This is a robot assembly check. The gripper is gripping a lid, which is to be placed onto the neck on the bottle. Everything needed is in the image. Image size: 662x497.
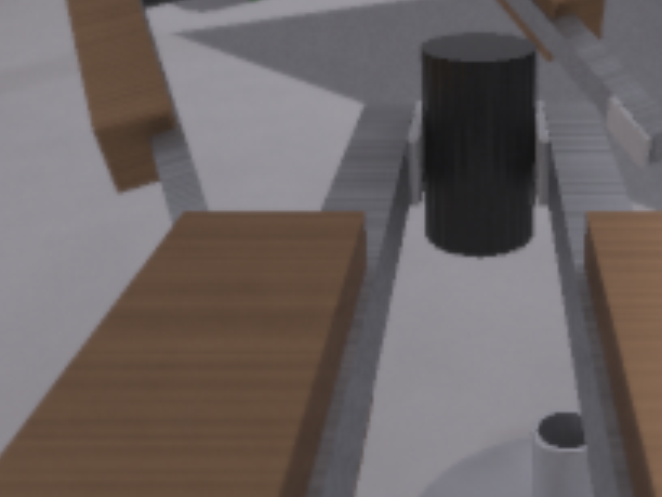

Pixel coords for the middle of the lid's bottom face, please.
[479, 231]
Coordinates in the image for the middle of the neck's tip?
[567, 429]
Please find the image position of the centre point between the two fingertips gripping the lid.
[479, 130]
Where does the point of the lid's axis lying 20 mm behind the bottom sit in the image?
[479, 111]
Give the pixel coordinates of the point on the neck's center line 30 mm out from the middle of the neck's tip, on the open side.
[564, 256]
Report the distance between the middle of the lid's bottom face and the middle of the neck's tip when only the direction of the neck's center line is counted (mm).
32.0
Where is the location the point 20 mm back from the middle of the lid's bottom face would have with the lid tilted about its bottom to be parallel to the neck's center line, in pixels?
[474, 109]
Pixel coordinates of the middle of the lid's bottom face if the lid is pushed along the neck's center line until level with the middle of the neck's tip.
[486, 410]
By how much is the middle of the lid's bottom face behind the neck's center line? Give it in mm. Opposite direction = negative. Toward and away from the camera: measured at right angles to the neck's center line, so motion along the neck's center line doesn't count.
+5.5
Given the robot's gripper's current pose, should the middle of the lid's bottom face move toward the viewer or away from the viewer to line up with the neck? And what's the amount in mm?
5.5 mm toward
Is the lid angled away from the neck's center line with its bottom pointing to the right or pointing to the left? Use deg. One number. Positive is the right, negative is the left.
-2
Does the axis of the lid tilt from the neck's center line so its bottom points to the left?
yes
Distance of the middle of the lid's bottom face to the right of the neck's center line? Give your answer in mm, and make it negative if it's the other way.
-13.0
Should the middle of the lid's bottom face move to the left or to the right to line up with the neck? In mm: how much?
13.0 mm right
